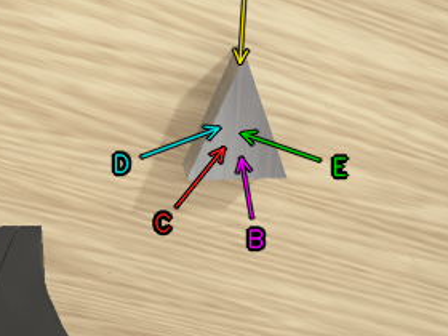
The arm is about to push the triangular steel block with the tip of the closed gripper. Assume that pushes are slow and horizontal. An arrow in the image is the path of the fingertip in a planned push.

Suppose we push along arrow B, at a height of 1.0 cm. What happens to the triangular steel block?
It slides along with almost no turn.
